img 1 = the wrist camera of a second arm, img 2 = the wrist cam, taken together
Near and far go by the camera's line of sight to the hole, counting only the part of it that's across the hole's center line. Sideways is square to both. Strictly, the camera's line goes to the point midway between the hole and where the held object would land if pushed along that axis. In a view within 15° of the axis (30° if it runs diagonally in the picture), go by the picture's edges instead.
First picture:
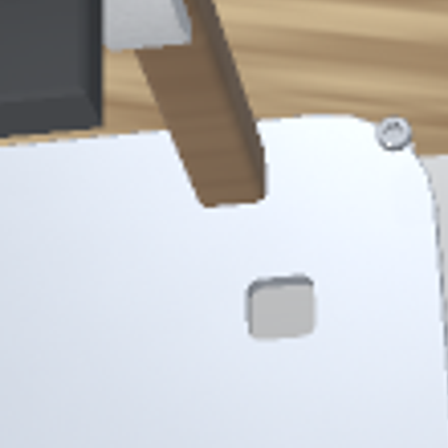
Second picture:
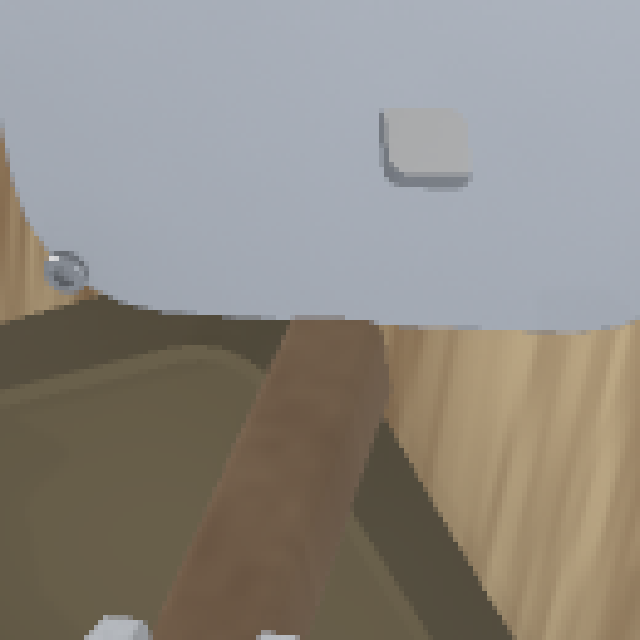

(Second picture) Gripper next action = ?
It's lined up and straight, so slide it straight in.
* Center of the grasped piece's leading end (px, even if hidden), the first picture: (232, 176)
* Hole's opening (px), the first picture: (281, 307)
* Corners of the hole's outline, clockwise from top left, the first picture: (245, 280), (313, 273), (316, 335), (248, 342)
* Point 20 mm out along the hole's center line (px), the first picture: (257, 248)
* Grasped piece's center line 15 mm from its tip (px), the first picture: (209, 118)
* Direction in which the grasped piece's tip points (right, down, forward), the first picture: [0.01, 0.43, 0.90]
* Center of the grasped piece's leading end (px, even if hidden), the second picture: (340, 356)
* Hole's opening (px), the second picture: (424, 148)
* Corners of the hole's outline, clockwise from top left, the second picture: (376, 106), (465, 108), (472, 189), (384, 186)
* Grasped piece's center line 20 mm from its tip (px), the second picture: (287, 491)
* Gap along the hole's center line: 41.0 mm
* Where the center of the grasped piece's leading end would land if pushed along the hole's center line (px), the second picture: (426, 150)
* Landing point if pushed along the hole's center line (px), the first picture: (283, 306)

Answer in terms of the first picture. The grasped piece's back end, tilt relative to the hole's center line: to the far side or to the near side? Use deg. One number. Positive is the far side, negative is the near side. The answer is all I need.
0
